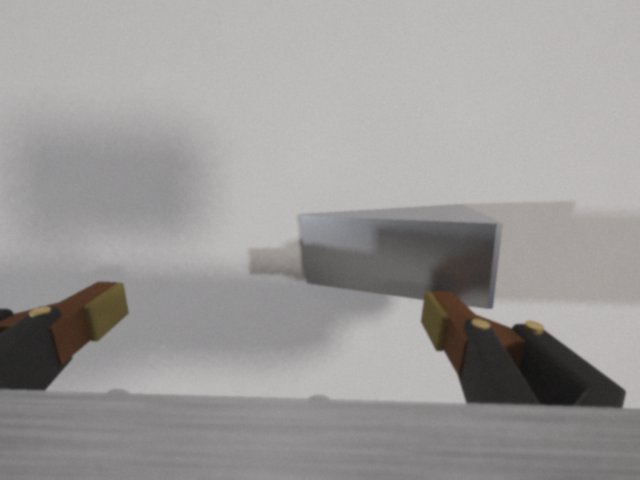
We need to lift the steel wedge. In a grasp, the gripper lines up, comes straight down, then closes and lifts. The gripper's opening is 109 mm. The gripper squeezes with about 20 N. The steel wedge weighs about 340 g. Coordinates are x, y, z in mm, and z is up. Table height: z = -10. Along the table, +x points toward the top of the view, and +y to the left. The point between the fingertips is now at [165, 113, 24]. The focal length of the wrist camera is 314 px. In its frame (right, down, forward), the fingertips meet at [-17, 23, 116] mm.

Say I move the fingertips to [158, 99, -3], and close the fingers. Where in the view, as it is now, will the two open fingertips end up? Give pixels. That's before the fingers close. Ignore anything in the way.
[196, 282] and [433, 288]

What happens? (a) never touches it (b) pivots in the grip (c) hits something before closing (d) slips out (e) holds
c

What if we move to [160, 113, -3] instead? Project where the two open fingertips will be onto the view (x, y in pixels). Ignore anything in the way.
[165, 277] and [403, 283]

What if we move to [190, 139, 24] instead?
[37, 231] and [352, 240]

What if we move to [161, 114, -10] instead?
[167, 269] and [396, 276]

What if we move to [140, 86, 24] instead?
[205, 354] and [483, 362]

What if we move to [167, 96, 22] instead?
[174, 290] and [465, 298]
